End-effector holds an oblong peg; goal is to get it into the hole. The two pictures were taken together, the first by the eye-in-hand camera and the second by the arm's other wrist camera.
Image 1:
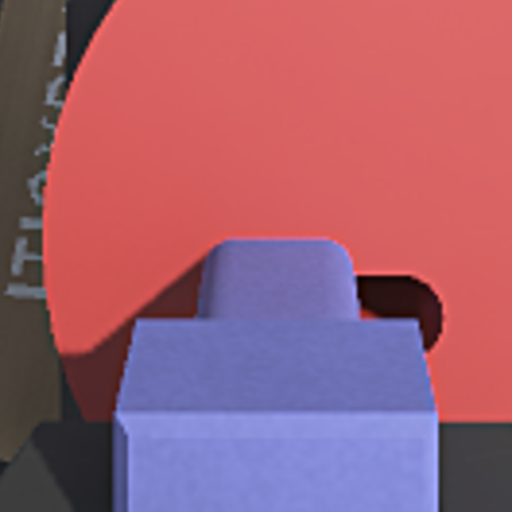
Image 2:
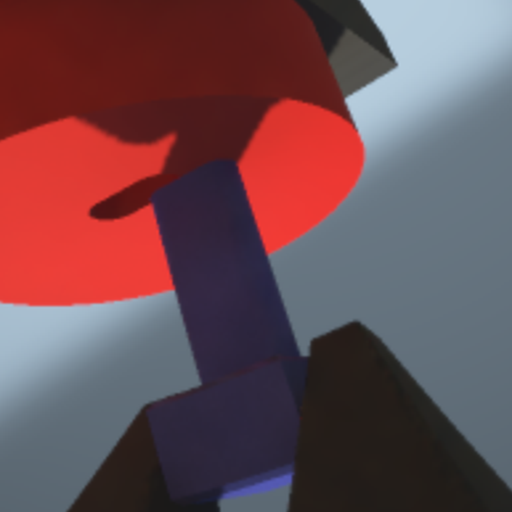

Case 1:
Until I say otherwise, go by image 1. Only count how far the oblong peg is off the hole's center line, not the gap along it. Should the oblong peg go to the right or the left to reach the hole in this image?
The right

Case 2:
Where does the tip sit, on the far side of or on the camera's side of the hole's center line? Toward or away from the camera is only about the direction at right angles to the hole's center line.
camera's side

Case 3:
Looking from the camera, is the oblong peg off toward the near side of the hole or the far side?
Near side
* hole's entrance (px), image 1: (360, 317)
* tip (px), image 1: (278, 273)
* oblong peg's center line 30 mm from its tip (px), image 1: (277, 448)
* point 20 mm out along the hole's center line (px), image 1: (374, 431)
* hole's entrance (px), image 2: (134, 198)
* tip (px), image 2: (193, 182)
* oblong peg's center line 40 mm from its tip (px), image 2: (272, 436)
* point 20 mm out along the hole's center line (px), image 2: (166, 320)
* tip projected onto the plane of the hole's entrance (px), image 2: (193, 181)
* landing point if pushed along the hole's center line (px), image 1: (278, 273)
